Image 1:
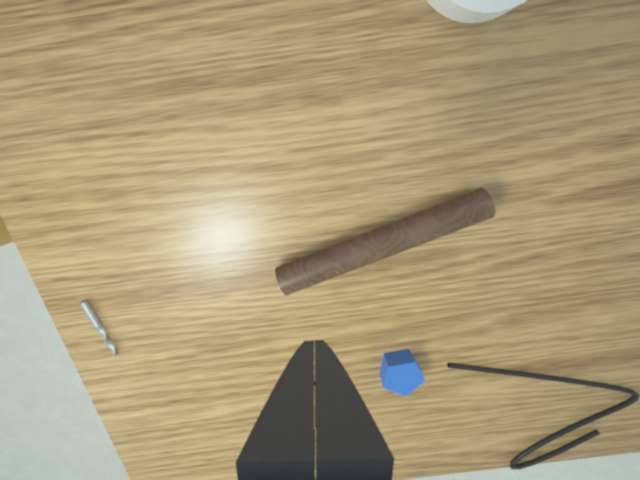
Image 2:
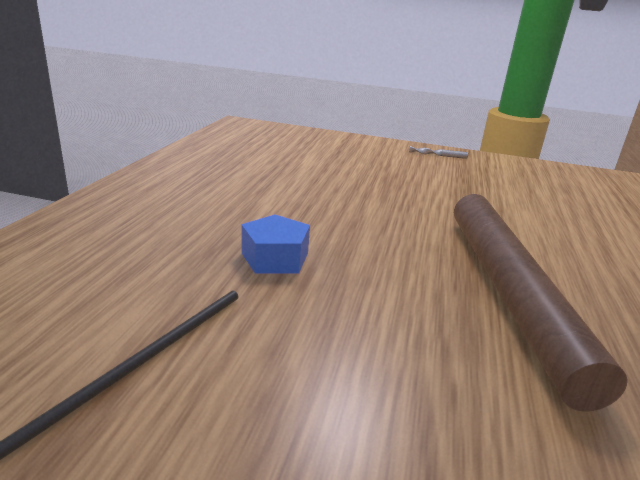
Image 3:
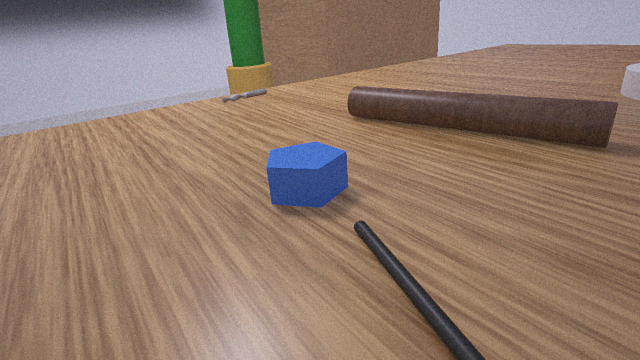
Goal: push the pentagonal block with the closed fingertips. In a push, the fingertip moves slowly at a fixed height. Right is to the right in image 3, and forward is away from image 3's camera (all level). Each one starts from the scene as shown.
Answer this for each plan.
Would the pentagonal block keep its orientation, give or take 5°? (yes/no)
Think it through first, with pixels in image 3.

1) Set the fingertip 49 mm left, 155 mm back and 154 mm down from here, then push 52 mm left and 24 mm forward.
Center of mass: (305, 172)
Path: (385, 161) to (297, 153)
Looking along the push, its line passes 21 mm right of the center of mass.
Pushing on the right turns it counterclockwise.
Answer: no

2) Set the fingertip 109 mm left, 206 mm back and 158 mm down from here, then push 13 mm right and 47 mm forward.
Center of mass: (305, 172)
Path: (272, 218) to (304, 176)
The line of the push goes through the center of mass.
That leaves almost no lever to turn it.
Answer: yes
